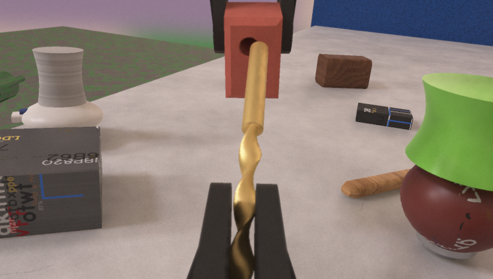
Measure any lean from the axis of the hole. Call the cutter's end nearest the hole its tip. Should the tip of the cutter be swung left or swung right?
It should be swung left.

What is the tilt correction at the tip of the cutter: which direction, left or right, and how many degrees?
Left, 4°

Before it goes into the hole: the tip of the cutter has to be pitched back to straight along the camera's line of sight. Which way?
Away from the lens

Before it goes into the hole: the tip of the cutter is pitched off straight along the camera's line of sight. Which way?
Toward the lens

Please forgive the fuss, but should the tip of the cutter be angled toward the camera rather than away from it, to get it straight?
No

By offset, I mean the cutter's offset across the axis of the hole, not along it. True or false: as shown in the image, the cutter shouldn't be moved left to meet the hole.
False

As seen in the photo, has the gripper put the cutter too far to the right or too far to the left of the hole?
It has put it too far to the right.
